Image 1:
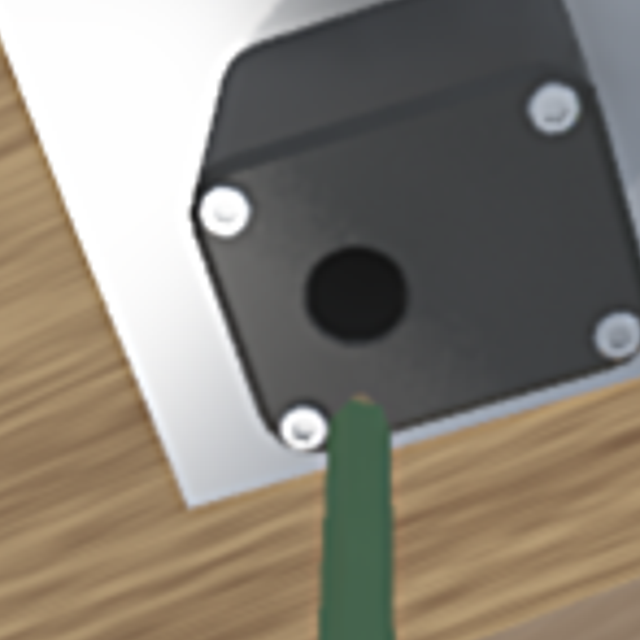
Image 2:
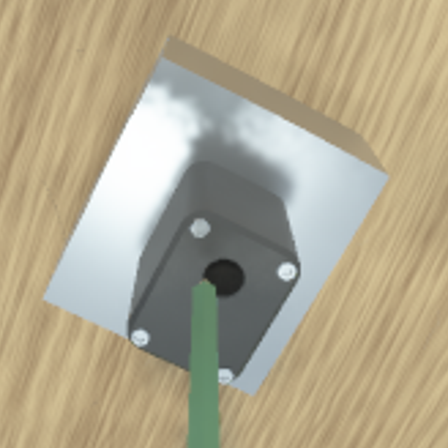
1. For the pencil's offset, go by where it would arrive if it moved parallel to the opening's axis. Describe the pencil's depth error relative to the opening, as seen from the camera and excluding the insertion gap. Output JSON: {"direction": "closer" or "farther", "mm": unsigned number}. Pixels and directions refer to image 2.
{"direction": "closer", "mm": 5.3}
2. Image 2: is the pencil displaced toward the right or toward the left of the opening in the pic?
toward the left
